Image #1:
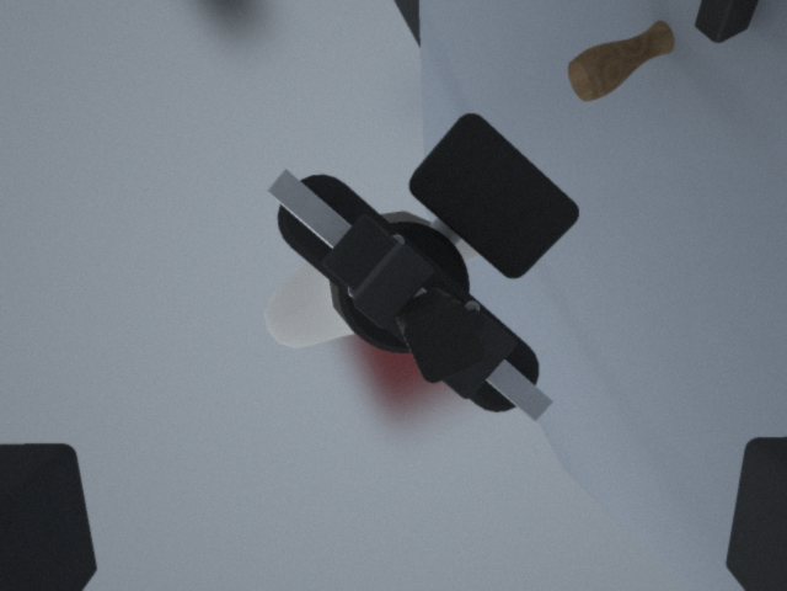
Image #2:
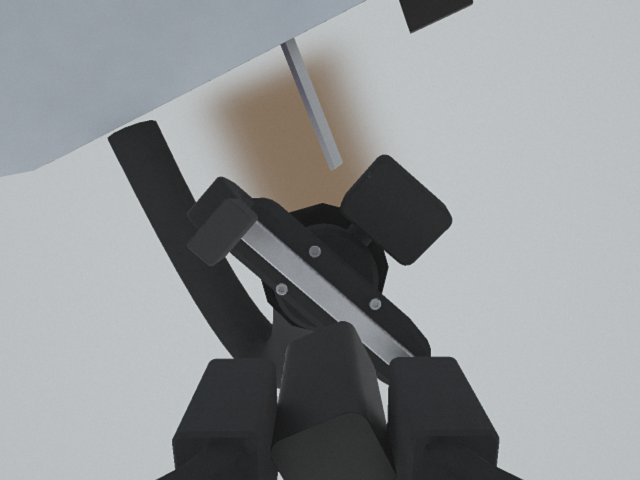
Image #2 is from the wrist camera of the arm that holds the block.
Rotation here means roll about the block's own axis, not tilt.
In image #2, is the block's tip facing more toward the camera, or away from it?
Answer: Away
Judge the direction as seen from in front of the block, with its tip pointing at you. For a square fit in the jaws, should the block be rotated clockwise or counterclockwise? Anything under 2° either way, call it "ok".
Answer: Counterclockwise
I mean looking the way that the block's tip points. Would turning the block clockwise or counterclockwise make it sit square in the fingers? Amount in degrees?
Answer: 24.7° clockwise
